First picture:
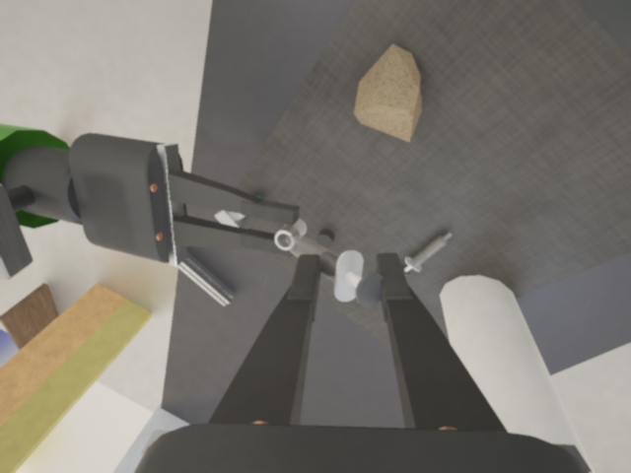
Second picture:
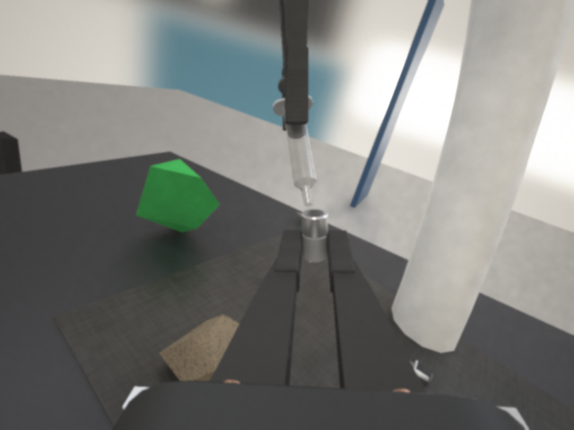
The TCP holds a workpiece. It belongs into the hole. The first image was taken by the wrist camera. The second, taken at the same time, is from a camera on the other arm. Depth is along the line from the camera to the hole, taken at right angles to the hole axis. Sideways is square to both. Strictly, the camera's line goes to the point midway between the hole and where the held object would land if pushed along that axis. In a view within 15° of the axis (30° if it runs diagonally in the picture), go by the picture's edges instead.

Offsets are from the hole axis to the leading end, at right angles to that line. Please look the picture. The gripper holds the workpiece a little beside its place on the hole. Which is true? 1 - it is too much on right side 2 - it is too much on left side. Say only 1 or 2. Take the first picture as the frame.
1
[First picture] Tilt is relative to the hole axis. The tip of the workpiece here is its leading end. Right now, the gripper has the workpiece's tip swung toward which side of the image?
Left
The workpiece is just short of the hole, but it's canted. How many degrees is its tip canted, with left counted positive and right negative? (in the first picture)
+28°
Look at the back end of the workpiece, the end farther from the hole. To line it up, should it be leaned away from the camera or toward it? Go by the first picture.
Away
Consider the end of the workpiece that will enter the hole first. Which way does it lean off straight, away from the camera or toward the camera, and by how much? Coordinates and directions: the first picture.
Away from the camera, 38°
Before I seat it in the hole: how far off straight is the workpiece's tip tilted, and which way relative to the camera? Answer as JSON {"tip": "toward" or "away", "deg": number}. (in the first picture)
{"tip": "away", "deg": 38}
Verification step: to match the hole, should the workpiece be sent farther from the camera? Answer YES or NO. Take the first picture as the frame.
YES
